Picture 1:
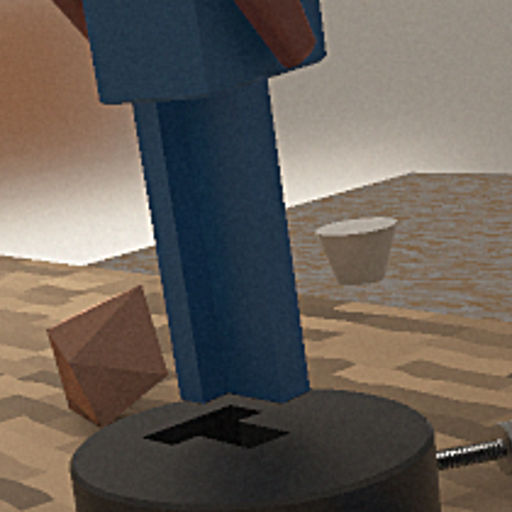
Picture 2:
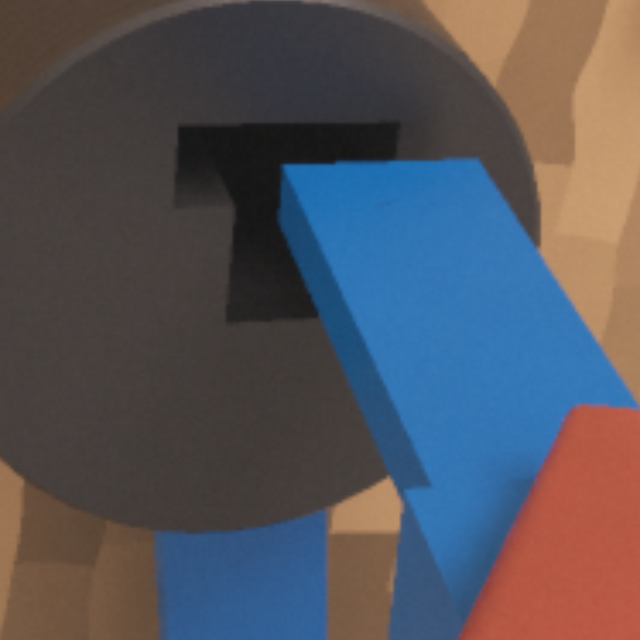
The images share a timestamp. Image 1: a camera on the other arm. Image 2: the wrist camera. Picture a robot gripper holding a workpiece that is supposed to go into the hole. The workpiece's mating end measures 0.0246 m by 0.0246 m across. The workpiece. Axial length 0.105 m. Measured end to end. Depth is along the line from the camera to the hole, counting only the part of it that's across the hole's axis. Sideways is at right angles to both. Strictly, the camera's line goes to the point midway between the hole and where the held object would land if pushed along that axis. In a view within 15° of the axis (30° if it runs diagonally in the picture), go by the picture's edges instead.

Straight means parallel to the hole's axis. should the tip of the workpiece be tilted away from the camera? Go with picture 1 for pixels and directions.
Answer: no

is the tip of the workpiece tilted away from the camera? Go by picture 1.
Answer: yes

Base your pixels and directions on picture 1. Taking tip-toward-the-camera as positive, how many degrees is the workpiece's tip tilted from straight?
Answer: -2 degrees

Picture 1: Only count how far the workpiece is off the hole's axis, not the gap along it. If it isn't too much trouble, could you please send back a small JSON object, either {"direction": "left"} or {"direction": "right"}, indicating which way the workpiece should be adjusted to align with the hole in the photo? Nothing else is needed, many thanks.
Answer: {"direction": "left"}

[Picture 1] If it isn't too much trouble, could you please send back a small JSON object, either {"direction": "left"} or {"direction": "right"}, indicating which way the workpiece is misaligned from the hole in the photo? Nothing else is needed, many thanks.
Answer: {"direction": "right"}

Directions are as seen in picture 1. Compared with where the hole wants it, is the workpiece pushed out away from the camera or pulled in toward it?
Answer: Pushed out

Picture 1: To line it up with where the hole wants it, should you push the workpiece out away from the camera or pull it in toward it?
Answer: Pull in

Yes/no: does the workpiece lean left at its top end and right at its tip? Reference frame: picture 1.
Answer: yes

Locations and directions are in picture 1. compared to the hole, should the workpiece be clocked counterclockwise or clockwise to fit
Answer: clockwise
